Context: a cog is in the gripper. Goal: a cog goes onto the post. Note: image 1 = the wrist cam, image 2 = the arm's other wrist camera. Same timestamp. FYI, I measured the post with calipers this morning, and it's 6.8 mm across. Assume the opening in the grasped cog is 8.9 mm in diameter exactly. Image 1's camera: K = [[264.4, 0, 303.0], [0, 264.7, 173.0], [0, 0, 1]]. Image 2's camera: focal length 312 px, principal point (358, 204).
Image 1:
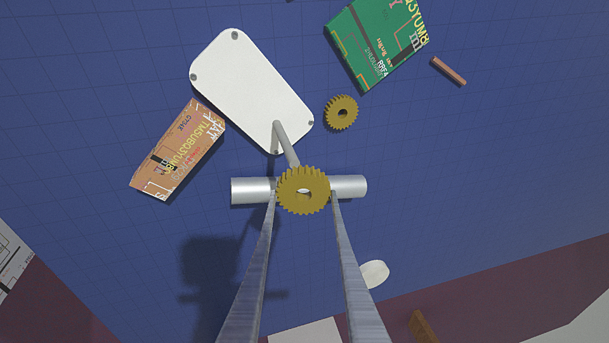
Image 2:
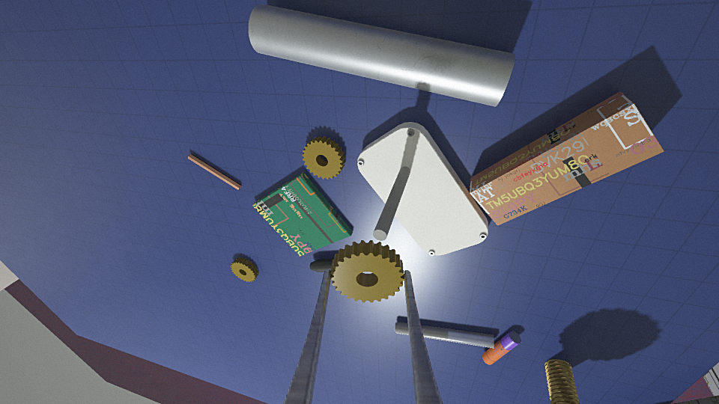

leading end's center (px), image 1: (303, 186)
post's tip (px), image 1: (294, 164)
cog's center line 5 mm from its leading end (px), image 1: (303, 192)
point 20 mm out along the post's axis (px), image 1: (303, 183)
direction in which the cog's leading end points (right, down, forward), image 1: [0.00, -0.58, 0.81]
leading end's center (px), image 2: (367, 266)
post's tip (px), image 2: (379, 235)
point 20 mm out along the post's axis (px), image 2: (367, 265)
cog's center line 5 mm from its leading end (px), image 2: (367, 275)
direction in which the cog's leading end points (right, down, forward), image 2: [0.05, -0.58, 0.81]
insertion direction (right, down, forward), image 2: [0.31, -0.57, 0.76]
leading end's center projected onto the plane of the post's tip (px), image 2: (380, 233)
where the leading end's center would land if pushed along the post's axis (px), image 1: (294, 166)
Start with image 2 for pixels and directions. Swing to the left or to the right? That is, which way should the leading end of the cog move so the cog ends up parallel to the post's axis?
right
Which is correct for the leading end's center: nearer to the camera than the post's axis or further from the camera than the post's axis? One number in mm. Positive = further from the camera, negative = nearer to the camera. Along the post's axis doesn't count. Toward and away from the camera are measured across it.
-1.3
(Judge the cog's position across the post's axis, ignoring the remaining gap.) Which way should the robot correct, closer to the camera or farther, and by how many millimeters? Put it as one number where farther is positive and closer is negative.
+1.3 mm
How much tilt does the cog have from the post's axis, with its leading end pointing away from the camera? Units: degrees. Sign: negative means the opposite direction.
5
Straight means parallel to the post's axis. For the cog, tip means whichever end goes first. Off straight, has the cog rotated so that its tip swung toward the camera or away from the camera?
Away from the camera
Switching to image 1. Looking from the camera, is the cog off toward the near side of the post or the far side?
Far side
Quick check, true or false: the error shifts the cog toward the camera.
False
